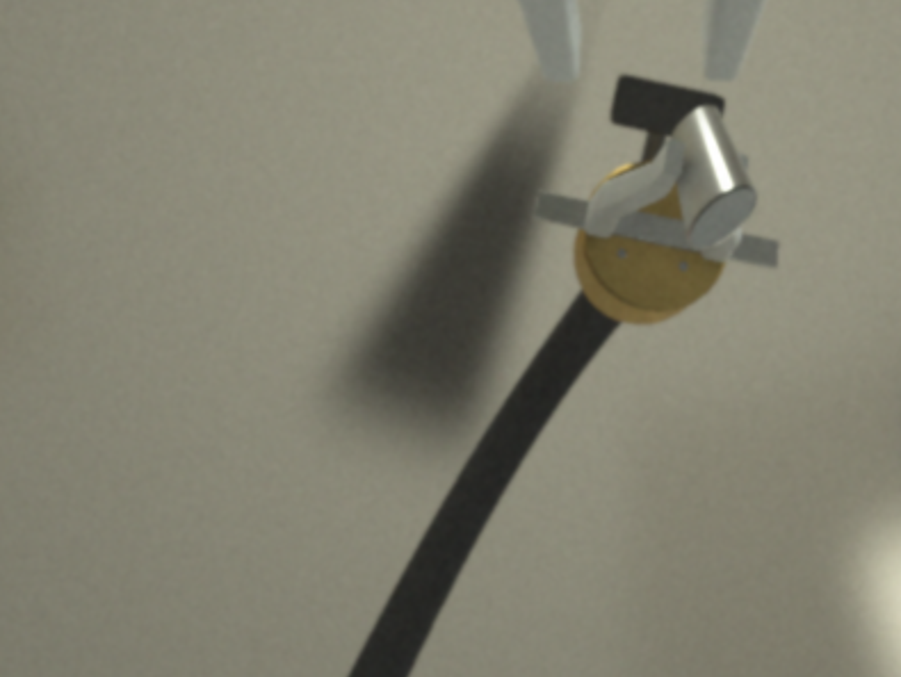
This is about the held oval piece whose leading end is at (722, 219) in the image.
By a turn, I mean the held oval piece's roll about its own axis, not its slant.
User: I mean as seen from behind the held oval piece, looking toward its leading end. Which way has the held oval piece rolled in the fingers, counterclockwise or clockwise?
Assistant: Counterclockwise
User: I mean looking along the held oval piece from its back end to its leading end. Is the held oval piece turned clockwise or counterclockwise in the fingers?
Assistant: Counterclockwise
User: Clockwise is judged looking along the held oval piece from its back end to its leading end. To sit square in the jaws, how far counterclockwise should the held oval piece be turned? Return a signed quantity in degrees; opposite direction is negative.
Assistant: -31
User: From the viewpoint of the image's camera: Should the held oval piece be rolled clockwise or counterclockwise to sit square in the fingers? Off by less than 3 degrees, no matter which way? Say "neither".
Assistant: Counterclockwise
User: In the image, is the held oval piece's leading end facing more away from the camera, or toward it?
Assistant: Toward
